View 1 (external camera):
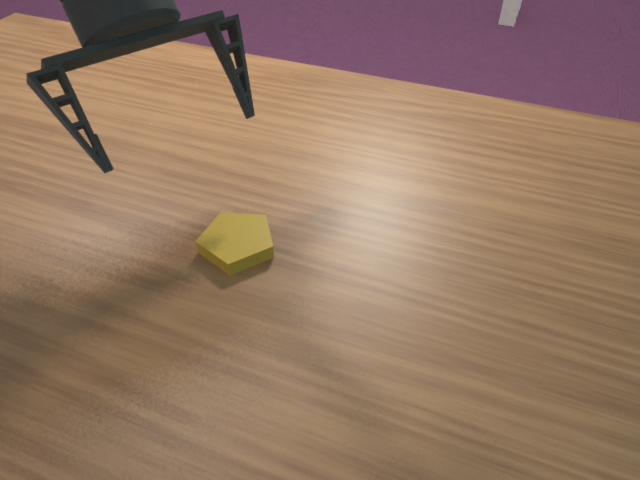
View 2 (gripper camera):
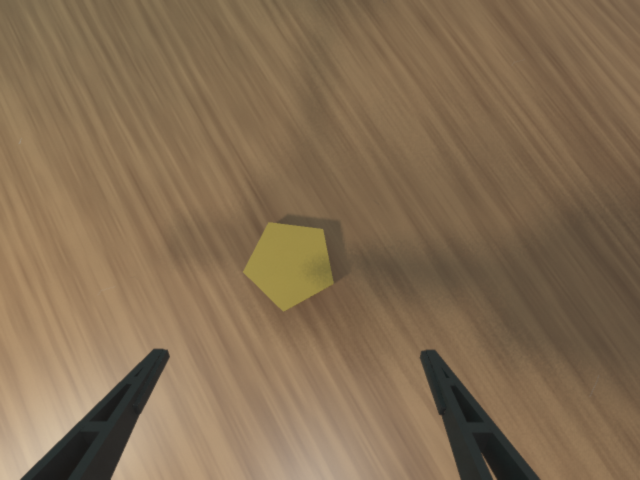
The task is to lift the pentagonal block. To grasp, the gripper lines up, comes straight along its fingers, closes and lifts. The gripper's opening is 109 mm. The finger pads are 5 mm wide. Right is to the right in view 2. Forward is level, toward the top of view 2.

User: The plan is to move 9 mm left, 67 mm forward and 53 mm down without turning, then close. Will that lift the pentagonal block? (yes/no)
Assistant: no

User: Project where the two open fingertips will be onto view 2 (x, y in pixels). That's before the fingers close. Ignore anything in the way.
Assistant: [203, 229] and [374, 230]

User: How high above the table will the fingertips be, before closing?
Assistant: 23 mm
